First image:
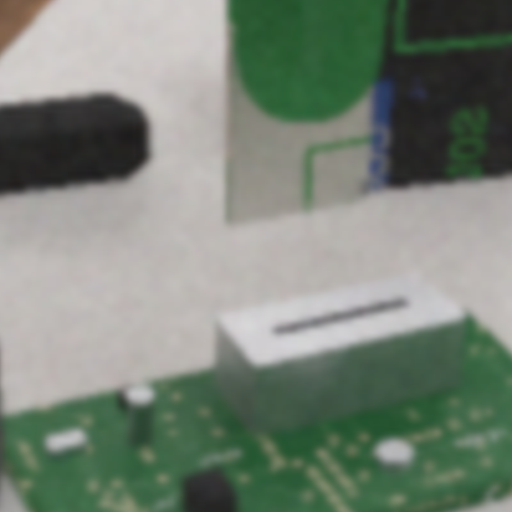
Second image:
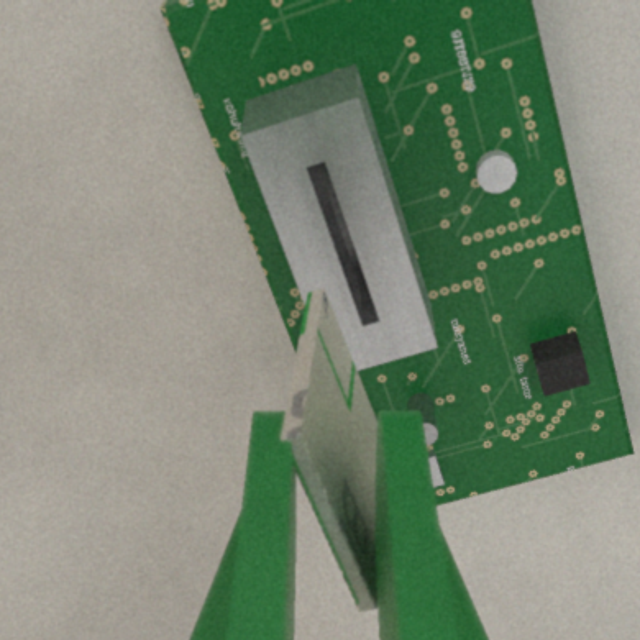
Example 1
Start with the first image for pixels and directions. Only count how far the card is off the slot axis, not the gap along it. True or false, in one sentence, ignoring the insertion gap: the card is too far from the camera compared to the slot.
False, it is not too far from the camera.

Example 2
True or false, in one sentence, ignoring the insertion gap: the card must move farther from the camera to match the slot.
True, it must move farther from the camera.

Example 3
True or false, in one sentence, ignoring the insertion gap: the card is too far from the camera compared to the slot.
False, it is not too far from the camera.

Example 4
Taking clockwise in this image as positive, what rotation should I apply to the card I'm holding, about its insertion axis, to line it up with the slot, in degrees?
+2°

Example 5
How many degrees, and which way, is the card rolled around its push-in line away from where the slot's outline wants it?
2° counterclockwise.

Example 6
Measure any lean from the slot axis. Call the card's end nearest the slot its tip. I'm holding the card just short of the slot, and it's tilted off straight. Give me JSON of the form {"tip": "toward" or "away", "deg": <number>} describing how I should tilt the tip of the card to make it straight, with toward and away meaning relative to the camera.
{"tip": "away", "deg": 4}

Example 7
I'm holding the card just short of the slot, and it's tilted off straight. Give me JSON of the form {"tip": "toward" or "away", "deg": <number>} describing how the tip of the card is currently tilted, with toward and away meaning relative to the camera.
{"tip": "toward", "deg": 4}

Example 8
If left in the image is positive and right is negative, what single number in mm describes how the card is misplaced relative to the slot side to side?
+7.6 mm

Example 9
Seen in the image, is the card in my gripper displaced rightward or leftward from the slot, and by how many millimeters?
Leftward, 7.6 mm

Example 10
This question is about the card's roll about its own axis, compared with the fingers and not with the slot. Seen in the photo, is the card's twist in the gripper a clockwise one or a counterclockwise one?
It's a counterclockwise twist.
